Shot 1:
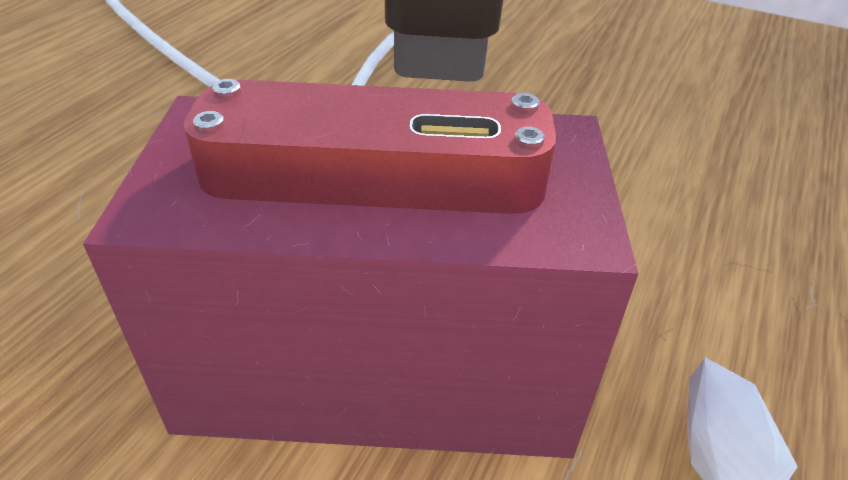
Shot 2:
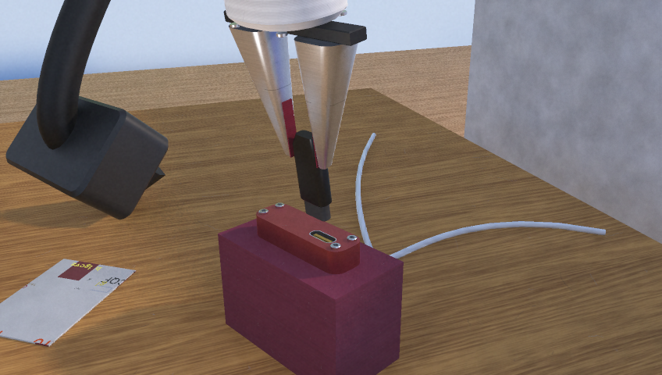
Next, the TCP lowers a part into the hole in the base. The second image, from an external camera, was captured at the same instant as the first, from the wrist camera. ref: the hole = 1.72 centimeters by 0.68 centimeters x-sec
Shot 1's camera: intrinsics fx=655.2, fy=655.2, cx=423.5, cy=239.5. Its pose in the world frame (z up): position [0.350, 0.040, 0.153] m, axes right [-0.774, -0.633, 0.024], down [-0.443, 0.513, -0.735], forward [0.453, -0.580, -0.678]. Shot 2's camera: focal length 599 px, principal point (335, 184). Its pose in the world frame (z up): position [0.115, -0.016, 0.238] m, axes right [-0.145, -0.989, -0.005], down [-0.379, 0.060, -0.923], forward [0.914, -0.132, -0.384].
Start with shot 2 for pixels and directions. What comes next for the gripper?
Swing the part's top 6 degrees right and 7 degrees farther from the camera, pivoting on its tip. Move the part 2.4 mm right and 2.9 mm closer to the camera. Then slide it straight in.
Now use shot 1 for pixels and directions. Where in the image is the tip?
(439, 69)
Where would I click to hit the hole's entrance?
(455, 126)
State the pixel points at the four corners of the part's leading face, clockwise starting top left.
(395, 56), (483, 62), (483, 83), (392, 77)
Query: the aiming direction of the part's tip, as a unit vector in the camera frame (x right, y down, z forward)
[-0.04, 0.62, 0.78]
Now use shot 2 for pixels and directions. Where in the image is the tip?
(318, 215)
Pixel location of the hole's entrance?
(322, 236)
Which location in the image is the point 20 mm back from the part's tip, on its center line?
(314, 184)
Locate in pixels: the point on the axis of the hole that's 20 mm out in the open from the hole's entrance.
(322, 204)
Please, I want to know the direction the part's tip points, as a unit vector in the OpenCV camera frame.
[0.10, 0.86, 0.49]
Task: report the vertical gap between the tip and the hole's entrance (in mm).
12.1
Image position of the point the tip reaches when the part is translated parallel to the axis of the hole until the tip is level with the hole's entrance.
(318, 234)
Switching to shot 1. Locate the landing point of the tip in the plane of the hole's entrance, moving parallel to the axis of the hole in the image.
(436, 124)
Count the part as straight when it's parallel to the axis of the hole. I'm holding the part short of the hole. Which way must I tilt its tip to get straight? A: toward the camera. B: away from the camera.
A
